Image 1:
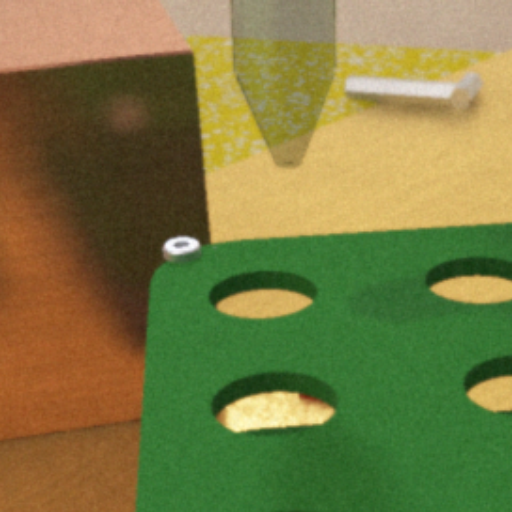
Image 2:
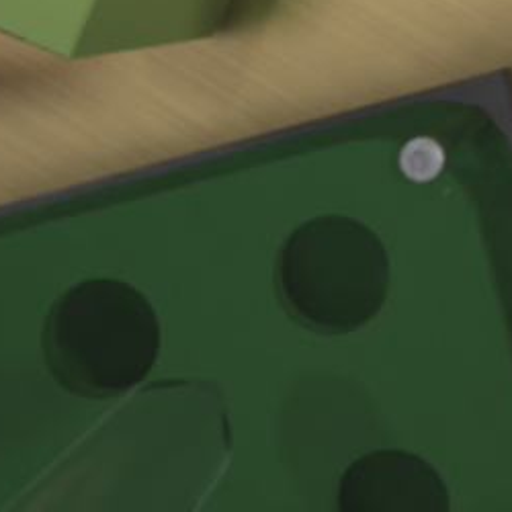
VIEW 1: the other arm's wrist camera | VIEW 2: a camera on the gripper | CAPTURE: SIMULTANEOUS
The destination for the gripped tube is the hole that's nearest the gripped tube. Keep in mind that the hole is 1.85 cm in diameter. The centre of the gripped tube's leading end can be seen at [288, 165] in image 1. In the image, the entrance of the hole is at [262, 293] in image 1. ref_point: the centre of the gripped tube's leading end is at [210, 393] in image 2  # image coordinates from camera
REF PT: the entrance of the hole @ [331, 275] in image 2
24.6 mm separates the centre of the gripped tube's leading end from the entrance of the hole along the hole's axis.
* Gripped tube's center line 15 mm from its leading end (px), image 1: [285, 60]
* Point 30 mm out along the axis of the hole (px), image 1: [251, 113]
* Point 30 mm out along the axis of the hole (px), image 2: [247, 354]
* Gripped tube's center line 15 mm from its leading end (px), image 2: [158, 452]
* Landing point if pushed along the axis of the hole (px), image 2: [285, 321]
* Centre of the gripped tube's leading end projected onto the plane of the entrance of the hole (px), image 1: [295, 313]
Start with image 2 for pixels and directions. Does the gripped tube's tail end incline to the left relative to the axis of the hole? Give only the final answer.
No
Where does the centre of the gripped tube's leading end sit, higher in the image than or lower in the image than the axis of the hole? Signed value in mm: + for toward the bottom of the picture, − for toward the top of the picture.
7.1
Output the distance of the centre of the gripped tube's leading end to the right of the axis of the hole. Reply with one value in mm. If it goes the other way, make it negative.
-7.0
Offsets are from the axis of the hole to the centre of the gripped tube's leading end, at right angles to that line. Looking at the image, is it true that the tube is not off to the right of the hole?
Yes
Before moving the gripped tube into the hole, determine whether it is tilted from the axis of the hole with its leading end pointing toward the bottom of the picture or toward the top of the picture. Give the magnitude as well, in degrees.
0°
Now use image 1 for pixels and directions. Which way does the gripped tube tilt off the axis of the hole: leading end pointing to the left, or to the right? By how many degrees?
1° left
